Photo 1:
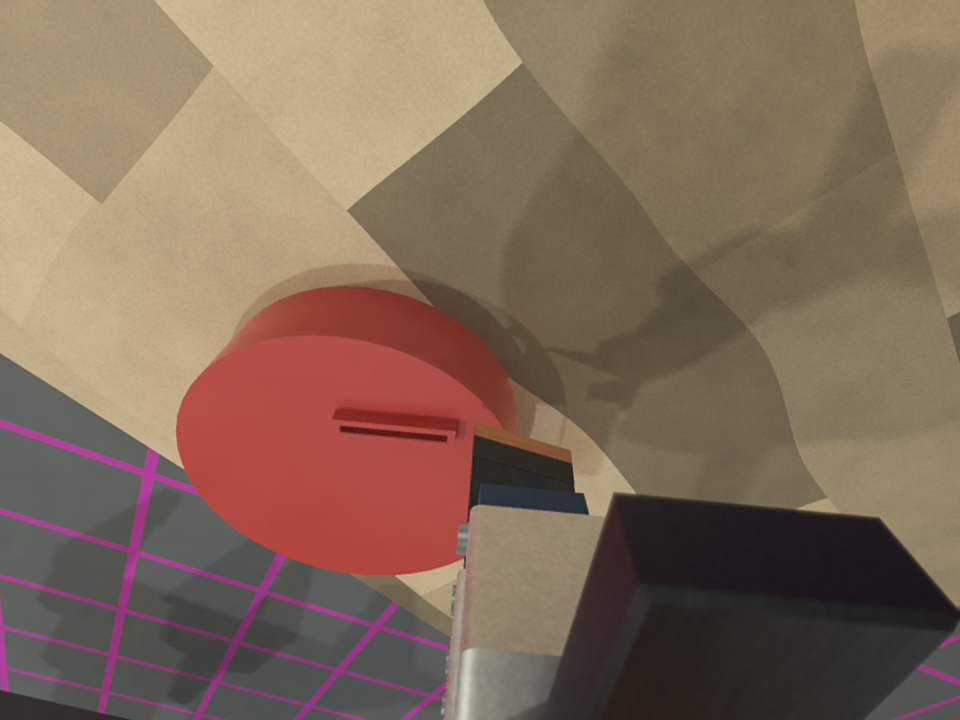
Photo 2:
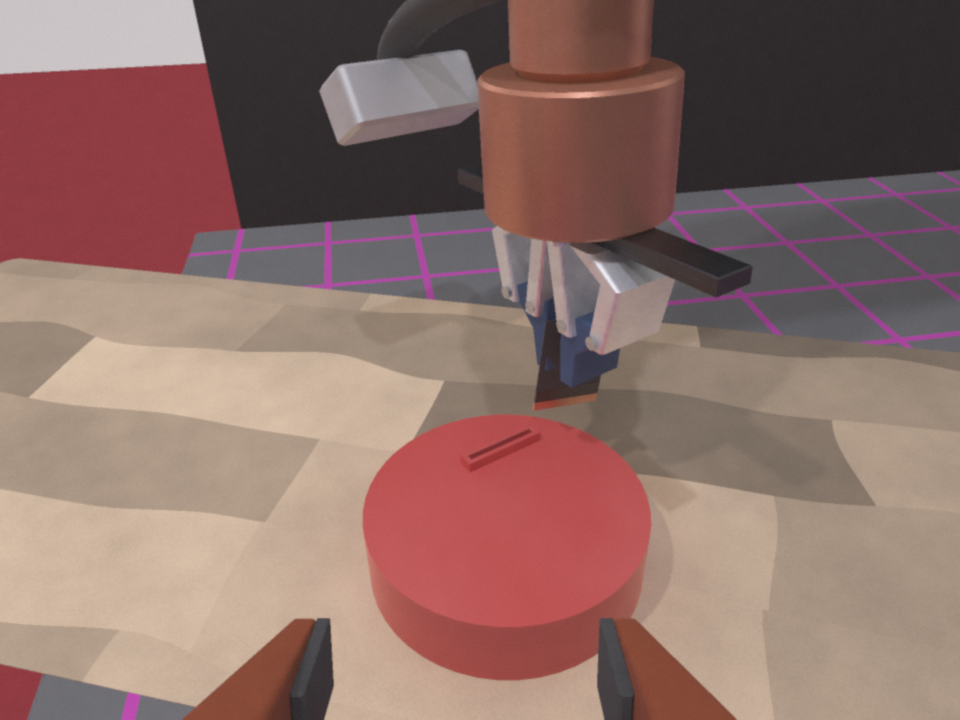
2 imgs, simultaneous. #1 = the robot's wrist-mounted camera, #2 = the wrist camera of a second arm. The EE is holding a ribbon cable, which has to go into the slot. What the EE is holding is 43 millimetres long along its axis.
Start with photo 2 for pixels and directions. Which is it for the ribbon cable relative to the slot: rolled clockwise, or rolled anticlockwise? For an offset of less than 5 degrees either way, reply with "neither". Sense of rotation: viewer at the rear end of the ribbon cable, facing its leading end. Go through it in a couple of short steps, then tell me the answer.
Across its leading end, its midline runs from [533, 409] to [595, 399]
Matched to the slot, that would run from [538, 416] to [590, 393]
So it's rolled about 17° clockwise
So: Clockwise
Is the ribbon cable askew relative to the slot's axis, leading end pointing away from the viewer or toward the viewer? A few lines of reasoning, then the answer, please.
Leading end at [564, 404]
10 mm back along its center line: [568, 385]
If it were straight, that would be at [565, 384]
The difference has a component of 1.6 px toward the viewer
At about 1.57 px/mm, that's 1.6 / 1.57 = 1.0 mm
Its rear end leans asin(1.0 / 10) = 6° that way, so its leading end points away from the viewer
So: Away
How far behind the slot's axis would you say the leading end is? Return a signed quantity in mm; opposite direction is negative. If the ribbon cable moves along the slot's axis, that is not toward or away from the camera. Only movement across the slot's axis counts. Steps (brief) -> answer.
Photo 2: leading end at [564, 404], slot at [501, 443]
Photo 1: leading end at [523, 437], slot at [393, 434]
Let g be the gap along the axis, d the offset away from photo 2's camera, and s the offset to the right in photo 2
s ≈ 23.4 mm
In photo 2 it looks 14.7 mm out along the axis: 0.76 g + 0.65 d - 0.04 s = 14.7
In photo 1 it looks -7.1 mm out along the axis: 0.71 g - 0.64 d + 0.3 s = -7.1
Solving: g = 0.9 mm, d = 23.0 mm
So: 23.0
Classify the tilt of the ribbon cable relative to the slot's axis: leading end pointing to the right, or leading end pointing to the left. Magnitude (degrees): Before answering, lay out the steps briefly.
Leading end at [564, 404]
10 mm back along its center line: [568, 385]
If it were straight, that would be at [565, 384]
The difference has a component of 2.2 px to the right
At about 2.65 px/mm, that's 2.2 / 2.65 = 0.8 mm
Its rear end leans asin(0.8 / 10) = 5° that way, so its leading end points to the left
So: 5 degrees left
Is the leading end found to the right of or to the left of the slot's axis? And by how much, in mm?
23.4 mm right
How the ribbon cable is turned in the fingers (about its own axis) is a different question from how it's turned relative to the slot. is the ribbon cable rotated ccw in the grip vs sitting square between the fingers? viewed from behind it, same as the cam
no
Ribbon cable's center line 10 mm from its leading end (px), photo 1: [524, 471]
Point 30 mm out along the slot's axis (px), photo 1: [364, 537]
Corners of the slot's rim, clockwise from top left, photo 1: [340, 426], [447, 436], [447, 443], [340, 432]
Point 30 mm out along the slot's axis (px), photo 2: [500, 376]
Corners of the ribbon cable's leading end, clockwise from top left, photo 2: [533, 409], [594, 399], [595, 400], [533, 410]
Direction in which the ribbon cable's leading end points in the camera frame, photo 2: [-0.06, 0.76, 0.64]
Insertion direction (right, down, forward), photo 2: [0.01, 0.83, 0.56]
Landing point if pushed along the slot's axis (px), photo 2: [564, 406]
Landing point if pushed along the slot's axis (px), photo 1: [523, 435]
